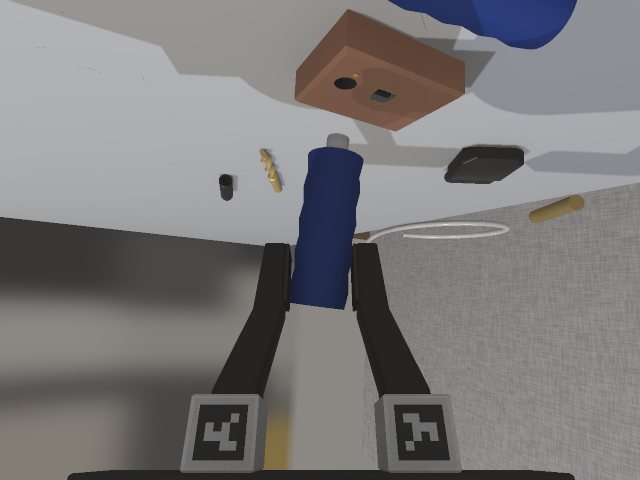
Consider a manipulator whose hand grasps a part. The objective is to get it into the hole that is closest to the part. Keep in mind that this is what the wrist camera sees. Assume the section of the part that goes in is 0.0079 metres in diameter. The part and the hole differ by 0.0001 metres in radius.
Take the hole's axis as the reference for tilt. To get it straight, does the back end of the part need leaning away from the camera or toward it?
Away from the camera
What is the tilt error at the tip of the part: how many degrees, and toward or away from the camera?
2° away from the camera
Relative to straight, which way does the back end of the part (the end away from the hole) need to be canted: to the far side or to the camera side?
Far side
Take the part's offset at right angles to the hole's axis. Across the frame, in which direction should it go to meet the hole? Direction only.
right
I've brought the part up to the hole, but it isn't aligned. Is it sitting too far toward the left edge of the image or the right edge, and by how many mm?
The left edge, 1.5 mm
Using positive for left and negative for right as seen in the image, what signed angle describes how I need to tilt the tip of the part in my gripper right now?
4°
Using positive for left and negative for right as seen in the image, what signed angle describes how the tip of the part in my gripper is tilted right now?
-4°
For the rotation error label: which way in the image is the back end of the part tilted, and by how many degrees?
Left, 4°
